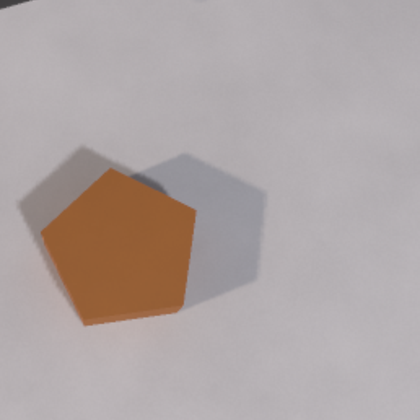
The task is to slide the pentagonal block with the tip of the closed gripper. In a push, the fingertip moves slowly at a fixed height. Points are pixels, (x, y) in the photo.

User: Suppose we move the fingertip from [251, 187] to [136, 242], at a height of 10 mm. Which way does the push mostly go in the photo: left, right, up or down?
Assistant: left

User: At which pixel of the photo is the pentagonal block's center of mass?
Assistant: [121, 251]

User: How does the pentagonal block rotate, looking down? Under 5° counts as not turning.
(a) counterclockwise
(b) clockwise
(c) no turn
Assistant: c
